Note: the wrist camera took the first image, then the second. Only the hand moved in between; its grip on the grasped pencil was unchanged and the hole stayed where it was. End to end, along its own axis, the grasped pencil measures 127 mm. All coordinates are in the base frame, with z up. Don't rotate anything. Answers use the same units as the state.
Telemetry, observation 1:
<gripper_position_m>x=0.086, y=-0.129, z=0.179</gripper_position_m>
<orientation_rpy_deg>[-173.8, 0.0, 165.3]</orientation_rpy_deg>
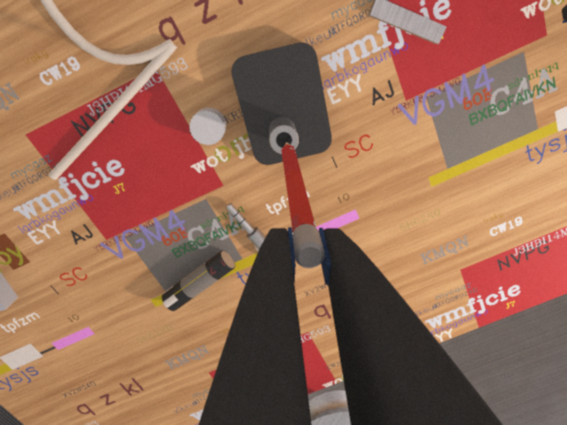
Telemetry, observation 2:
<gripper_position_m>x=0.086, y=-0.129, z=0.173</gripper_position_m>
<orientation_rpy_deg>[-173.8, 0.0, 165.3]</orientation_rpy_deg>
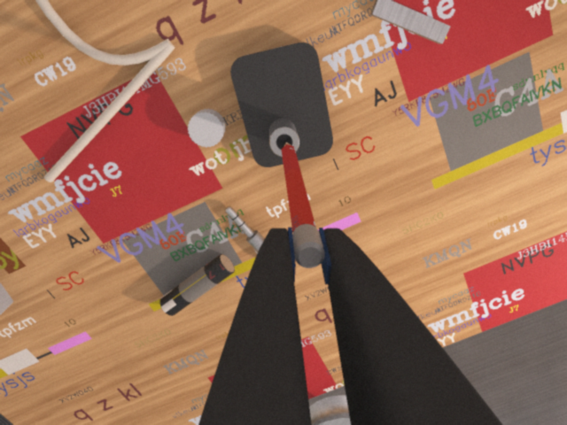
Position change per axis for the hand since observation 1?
x=0.000, y=0.000, z=-0.006

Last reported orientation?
[-173.8, 0.0, 165.3]
